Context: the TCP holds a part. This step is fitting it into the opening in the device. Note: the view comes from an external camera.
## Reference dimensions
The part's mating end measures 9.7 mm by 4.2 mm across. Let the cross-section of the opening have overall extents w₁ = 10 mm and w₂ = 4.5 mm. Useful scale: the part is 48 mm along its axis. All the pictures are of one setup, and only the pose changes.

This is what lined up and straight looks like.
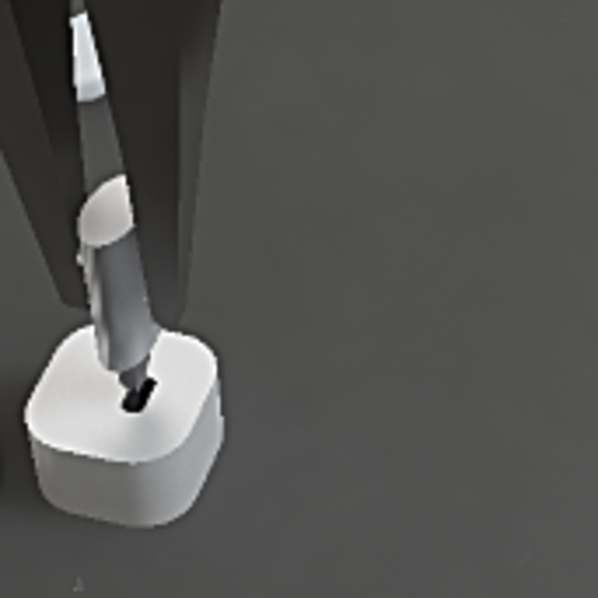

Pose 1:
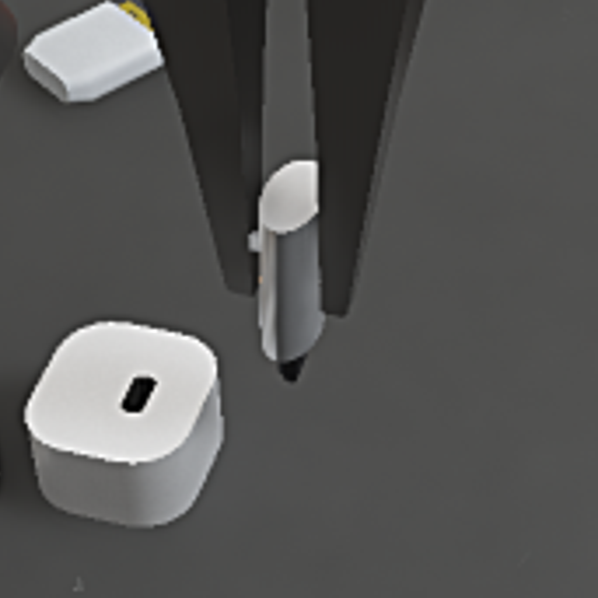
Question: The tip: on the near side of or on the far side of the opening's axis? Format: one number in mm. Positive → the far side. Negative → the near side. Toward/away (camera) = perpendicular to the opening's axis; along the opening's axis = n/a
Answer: -10
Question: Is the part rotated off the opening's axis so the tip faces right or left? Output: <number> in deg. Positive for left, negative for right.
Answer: +2
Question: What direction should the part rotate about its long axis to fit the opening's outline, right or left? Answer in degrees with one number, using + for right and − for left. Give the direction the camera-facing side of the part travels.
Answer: 0
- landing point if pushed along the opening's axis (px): [296, 412]
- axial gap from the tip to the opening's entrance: 12 mm

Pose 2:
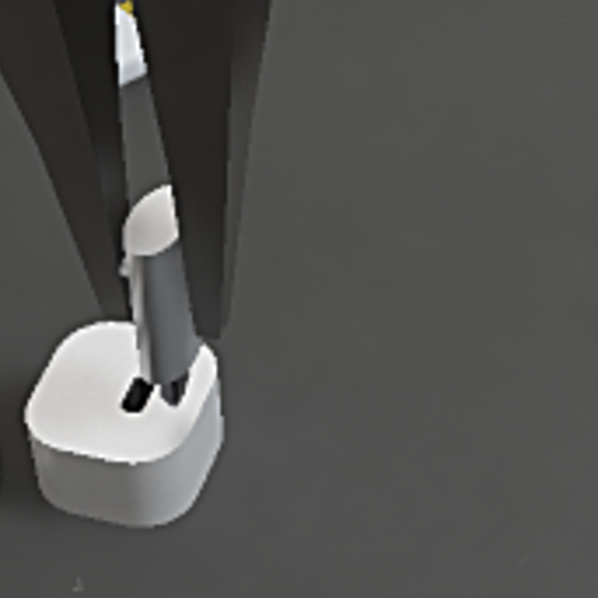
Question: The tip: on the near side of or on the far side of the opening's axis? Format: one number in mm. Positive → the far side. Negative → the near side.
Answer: -7
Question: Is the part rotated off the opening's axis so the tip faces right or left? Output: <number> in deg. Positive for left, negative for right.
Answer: +1
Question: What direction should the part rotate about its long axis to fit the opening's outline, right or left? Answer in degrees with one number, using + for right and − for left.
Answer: 0
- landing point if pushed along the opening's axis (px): [178, 413]
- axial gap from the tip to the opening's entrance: 5 mm

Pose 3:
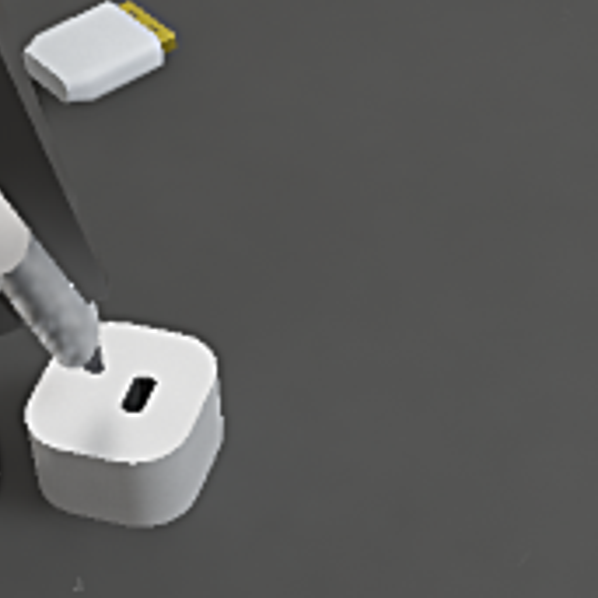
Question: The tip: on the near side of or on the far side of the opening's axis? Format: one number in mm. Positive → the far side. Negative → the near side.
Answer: +2
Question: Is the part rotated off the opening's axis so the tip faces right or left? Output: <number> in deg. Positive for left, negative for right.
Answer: -17
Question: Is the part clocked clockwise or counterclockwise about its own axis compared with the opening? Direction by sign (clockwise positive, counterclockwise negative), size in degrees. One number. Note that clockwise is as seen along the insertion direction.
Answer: -27
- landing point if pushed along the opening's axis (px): [102, 391]
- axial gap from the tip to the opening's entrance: 9 mm

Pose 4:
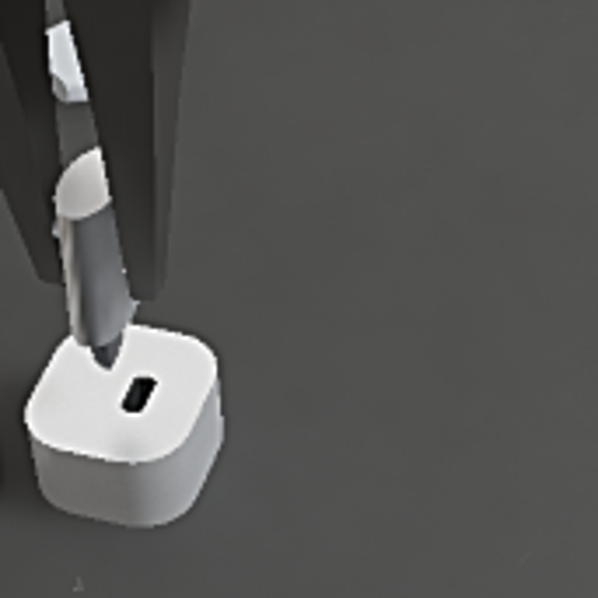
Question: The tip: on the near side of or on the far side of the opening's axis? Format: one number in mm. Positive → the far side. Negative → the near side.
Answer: -2
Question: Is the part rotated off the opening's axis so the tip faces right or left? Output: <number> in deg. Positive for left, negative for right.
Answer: +2
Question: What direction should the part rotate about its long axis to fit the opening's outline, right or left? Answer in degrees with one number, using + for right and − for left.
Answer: 0
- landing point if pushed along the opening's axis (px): [116, 402]
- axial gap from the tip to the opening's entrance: 13 mm
